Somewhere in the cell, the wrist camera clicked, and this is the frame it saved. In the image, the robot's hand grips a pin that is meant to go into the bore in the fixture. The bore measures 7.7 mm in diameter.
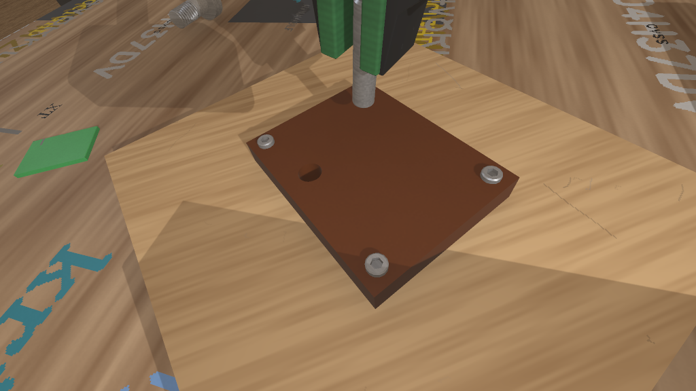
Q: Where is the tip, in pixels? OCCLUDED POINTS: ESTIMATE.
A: (363, 101)

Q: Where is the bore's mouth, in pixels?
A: (309, 172)

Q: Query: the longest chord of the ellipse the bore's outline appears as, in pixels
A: 24

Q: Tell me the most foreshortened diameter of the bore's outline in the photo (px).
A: 18

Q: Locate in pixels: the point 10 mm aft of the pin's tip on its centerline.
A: (364, 76)

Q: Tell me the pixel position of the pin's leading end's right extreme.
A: (372, 100)

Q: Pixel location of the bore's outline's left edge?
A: (298, 174)

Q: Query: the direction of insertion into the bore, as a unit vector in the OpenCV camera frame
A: [0.10, 0.60, 0.80]

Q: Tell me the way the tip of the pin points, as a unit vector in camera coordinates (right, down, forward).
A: [0.00, 0.53, 0.85]

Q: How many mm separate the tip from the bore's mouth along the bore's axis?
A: 7.8 mm

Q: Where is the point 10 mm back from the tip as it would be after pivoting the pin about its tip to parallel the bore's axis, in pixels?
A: (361, 74)

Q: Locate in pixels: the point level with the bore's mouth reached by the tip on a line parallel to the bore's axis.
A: (364, 120)

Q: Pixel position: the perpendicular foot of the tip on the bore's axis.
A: (304, 155)

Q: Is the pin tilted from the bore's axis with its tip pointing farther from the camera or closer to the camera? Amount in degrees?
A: 5 degrees farther

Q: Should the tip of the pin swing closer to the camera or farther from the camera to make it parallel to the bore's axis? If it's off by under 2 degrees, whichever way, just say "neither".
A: closer

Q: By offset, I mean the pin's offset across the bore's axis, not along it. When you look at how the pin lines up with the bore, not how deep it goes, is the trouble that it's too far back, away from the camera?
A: Yes

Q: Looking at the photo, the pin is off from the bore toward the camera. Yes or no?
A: No
